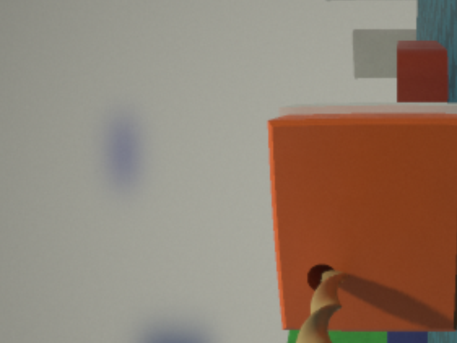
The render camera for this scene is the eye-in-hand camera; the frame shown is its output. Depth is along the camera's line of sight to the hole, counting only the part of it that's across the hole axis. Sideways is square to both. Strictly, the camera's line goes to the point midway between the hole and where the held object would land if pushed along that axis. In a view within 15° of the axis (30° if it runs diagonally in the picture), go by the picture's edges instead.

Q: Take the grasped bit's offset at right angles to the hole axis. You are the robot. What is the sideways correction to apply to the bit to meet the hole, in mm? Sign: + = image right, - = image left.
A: -3.0 mm

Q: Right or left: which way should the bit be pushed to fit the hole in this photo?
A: It should be pushed to the left.

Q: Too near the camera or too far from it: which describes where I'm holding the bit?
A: Too near the camera.

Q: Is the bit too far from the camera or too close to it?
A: Too close to the camera, by 2.0 mm.

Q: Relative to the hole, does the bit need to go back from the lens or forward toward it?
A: Back from the lens, 2.0 mm.
